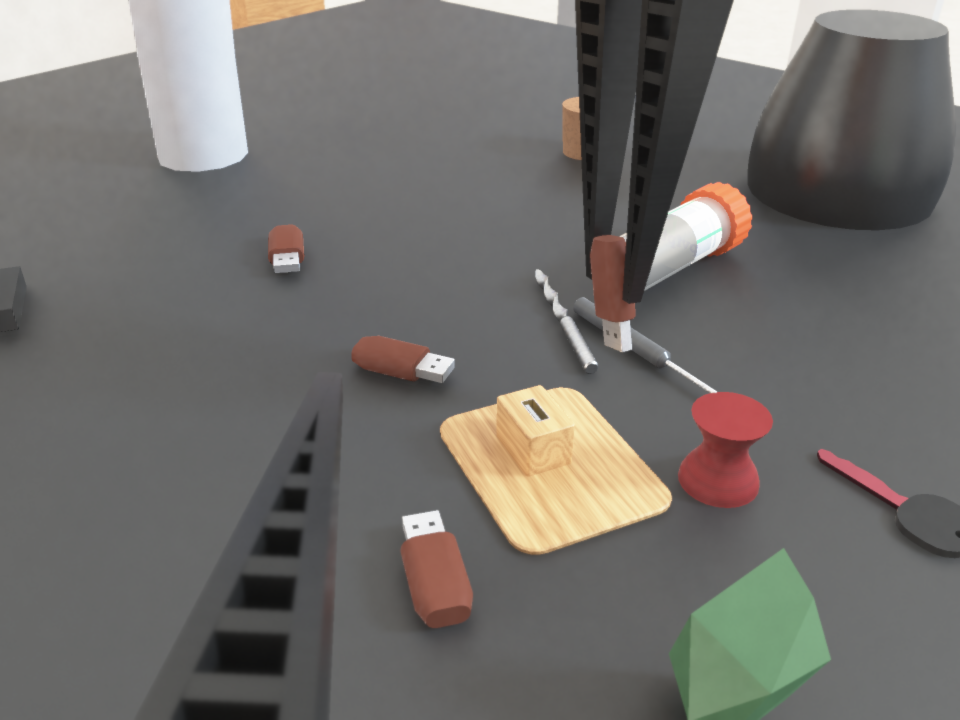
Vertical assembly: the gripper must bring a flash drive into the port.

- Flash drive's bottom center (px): (618, 347)
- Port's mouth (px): (535, 410)
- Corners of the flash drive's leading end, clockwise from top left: (604, 345), (614, 342), (632, 349), (622, 352)
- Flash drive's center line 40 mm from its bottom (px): (608, 240)
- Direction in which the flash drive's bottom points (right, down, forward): [0.13, 0.94, 0.32]
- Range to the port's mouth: 30.6 cm
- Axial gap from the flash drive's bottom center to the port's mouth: 9.1 mm
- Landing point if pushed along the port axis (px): (615, 367)
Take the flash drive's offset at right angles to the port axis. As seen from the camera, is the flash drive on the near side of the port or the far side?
far
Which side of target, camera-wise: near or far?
Far.
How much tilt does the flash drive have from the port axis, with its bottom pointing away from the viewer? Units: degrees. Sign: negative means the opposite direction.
-14.5
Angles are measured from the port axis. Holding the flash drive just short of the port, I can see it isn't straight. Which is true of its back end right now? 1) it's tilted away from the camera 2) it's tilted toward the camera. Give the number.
1
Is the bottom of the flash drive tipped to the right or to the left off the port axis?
Right
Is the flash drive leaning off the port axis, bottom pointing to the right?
Yes
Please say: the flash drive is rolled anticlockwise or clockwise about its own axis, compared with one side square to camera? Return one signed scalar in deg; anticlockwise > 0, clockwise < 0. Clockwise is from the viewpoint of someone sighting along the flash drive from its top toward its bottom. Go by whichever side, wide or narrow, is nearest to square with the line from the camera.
31.7
